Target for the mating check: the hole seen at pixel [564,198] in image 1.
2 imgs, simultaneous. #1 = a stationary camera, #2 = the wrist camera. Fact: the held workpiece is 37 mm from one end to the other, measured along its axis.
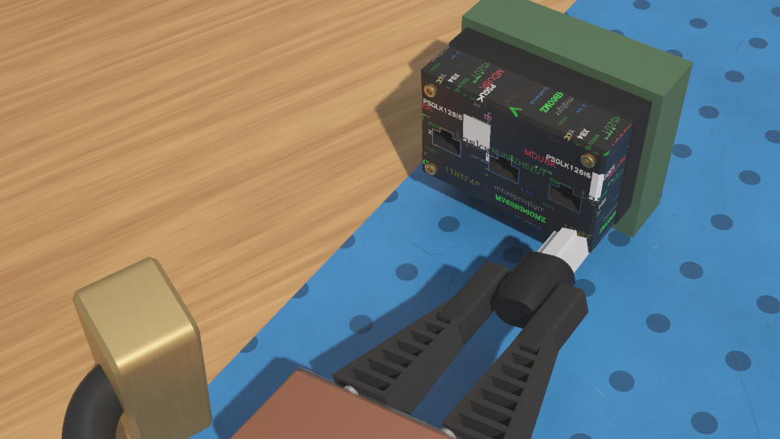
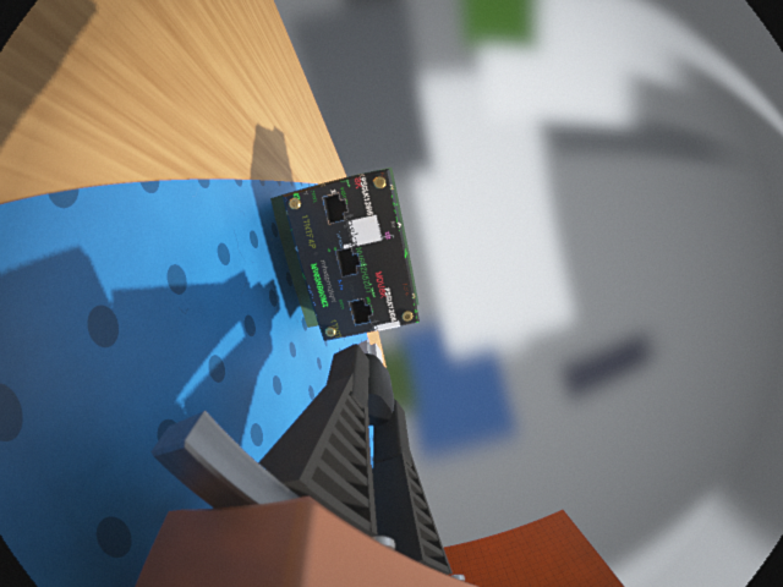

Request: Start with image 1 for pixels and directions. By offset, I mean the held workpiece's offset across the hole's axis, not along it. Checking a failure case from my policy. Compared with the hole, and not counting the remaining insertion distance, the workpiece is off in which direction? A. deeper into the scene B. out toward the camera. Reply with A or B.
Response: B
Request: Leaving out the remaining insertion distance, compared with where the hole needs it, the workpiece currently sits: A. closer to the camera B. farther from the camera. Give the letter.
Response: A
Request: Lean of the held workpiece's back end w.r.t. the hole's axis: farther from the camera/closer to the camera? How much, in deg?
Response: 3.5 degrees closer
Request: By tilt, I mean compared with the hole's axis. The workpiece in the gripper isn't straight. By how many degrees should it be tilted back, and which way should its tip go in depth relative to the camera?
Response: 3.5°, tip toward the camera
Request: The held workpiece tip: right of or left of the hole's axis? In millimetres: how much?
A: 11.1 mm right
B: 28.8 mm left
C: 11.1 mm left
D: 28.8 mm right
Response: A
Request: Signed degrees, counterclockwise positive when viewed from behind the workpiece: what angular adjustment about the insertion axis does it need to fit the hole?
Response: -16.1
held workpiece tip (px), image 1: (571, 242)
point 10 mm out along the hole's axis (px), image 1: (549, 215)
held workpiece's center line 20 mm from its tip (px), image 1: (541, 279)
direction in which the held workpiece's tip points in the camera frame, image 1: [0.58, -0.57, 0.58]
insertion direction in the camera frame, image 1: [0.60, -0.59, 0.53]
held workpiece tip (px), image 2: (367, 352)
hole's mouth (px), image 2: (359, 312)
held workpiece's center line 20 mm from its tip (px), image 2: (369, 379)
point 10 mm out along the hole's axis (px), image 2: (358, 320)
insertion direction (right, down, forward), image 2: [-0.05, -0.32, 0.95]
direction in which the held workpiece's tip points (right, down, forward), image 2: [-0.11, -0.34, 0.93]
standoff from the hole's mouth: 17.0 mm
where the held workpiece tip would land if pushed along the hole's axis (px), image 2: (368, 334)
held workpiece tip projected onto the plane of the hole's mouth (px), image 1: (597, 211)
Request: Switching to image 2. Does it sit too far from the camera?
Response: Yes.
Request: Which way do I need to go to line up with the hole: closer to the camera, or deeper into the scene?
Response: Closer to the camera.
